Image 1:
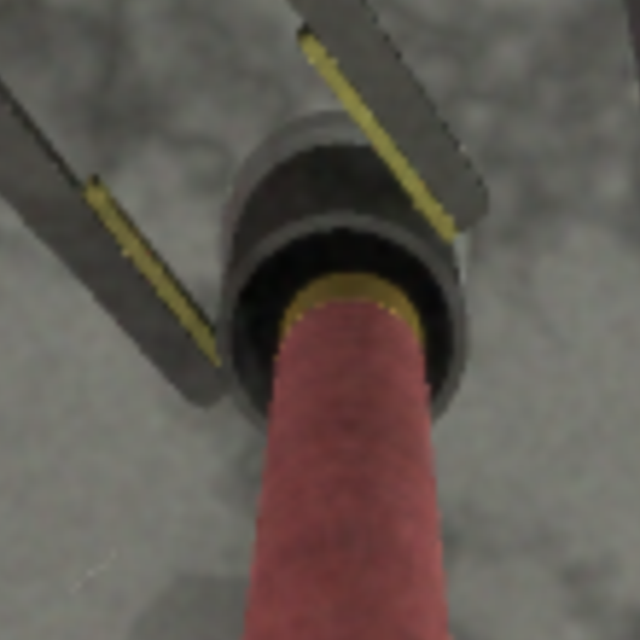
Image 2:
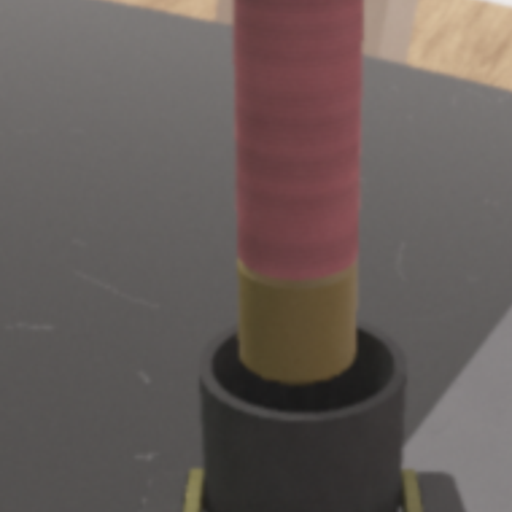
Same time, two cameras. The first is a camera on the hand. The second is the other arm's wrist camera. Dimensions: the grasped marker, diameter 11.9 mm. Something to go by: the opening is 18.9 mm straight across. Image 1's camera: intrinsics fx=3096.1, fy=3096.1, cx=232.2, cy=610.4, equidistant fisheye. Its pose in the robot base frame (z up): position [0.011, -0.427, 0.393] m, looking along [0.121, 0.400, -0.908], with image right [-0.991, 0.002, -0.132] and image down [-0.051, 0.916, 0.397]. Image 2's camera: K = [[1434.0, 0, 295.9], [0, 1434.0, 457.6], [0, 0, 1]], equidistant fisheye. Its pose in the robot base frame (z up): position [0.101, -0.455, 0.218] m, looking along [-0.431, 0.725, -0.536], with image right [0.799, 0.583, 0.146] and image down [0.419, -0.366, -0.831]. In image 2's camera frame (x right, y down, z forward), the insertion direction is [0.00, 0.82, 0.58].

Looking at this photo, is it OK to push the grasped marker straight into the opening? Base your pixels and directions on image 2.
Yes. It's lined up and straight, so guide it straight in.
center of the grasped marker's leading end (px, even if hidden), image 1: [350, 339]
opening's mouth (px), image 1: [342, 338]
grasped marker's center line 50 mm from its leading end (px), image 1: [348, 487]
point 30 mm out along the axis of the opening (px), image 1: [340, 420]
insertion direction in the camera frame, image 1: [0.04, -0.29, 0.96]
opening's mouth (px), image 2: [303, 363]
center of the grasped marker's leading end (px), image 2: [297, 359]
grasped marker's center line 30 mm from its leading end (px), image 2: [298, 84]
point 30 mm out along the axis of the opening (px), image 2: [303, 87]
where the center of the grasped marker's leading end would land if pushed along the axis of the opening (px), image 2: [297, 360]
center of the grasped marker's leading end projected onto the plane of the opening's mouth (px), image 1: [350, 338]
